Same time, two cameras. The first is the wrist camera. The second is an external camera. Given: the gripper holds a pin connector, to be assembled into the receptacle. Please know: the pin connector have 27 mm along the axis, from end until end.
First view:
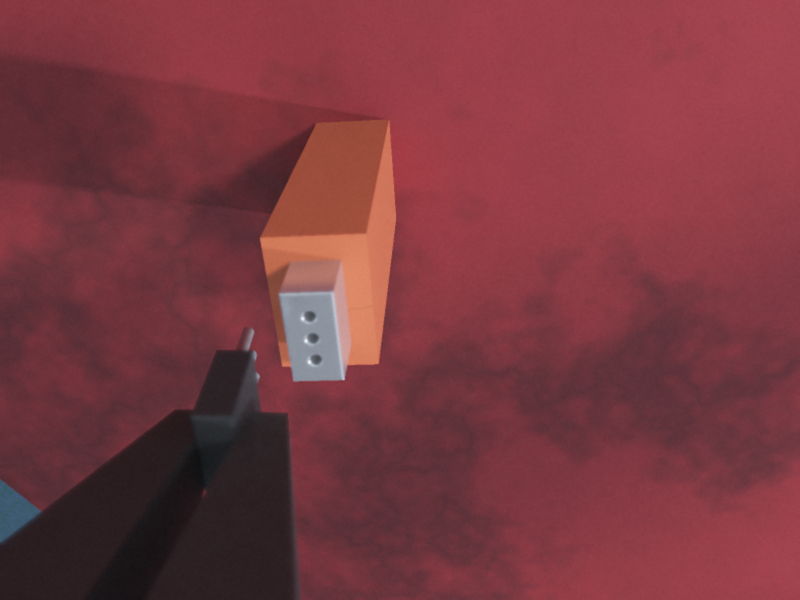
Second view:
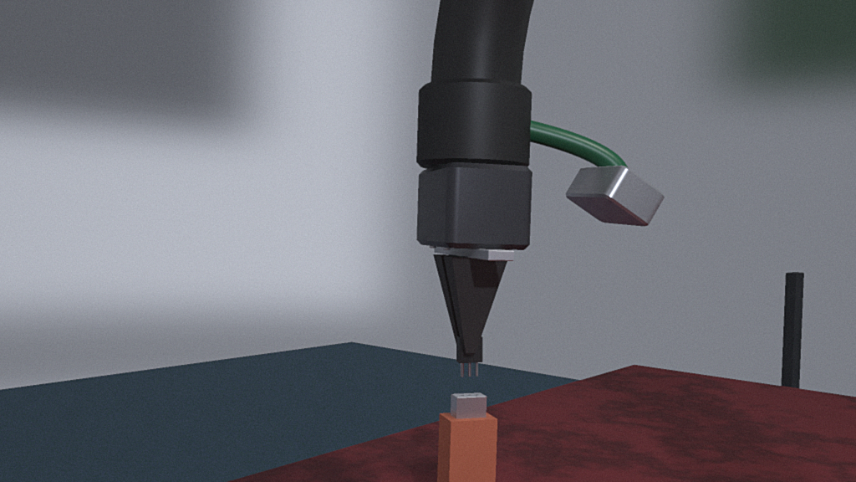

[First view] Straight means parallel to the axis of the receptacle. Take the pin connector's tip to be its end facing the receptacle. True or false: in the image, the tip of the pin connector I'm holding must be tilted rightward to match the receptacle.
True
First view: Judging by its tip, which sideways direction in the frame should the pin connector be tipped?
Right
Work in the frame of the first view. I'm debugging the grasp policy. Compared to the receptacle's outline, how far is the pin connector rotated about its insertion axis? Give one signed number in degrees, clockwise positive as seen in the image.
3.9°
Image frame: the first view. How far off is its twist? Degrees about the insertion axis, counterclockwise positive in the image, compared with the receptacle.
-3.9
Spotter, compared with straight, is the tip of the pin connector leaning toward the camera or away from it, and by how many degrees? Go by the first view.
Toward the camera, 1.6°
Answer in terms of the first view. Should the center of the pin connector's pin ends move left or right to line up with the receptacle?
right
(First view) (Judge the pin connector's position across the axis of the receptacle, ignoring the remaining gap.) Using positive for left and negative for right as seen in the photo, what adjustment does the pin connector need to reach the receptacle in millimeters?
-10.0 mm
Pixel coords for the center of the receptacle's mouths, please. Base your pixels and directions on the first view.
(312,339)
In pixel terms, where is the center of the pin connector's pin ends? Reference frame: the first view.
(251,354)
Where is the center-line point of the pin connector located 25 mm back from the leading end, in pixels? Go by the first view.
(220,450)
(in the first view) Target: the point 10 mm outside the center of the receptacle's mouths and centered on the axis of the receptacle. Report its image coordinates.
(304,368)
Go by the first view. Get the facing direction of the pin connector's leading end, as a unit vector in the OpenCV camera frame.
[0.02, -0.53, 0.85]
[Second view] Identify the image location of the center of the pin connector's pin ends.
(469,376)
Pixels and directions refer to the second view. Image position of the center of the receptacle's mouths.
(468,395)
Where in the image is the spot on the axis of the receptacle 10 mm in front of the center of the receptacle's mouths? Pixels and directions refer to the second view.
(469,379)
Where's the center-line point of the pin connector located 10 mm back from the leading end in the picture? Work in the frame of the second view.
(469,361)
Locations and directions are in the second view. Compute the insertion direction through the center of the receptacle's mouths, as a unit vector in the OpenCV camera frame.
[-0.03, 1.00, 0.02]
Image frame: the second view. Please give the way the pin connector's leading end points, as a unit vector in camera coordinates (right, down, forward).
[0.00, 1.00, 0.05]
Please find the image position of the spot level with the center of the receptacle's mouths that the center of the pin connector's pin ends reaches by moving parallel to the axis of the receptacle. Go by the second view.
(468,391)
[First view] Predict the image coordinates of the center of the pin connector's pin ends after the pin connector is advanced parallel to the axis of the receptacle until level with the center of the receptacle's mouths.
(262,324)
